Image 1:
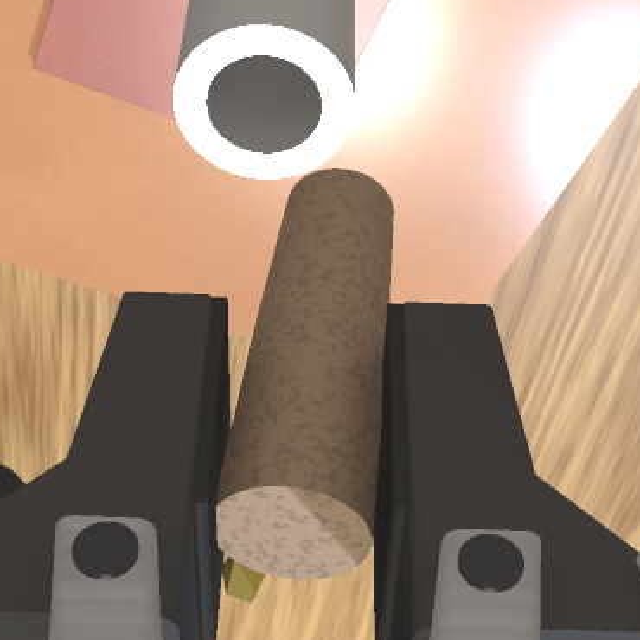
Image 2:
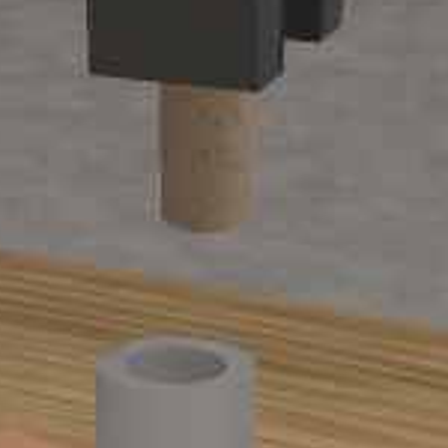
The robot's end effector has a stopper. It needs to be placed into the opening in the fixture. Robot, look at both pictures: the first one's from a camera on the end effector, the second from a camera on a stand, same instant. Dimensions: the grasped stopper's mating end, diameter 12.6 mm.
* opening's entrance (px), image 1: (264, 105)
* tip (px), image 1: (340, 210)
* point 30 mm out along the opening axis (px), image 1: (249, 286)
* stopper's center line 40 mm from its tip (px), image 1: (290, 533)
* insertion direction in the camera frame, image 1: [0.01, -0.72, 0.69]
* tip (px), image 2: (204, 214)
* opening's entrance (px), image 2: (175, 364)
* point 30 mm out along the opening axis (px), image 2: (179, 140)
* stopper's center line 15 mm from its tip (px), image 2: (209, 106)
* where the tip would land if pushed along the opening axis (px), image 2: (201, 343)
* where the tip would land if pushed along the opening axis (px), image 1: (341, 111)

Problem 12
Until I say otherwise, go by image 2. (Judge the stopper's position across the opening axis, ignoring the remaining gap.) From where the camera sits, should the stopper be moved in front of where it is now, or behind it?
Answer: in front

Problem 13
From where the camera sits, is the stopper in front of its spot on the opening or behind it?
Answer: behind

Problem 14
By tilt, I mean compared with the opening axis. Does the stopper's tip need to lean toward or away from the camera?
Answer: It needs to lean toward the camera.

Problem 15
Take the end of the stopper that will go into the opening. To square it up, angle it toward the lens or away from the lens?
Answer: Toward the lens
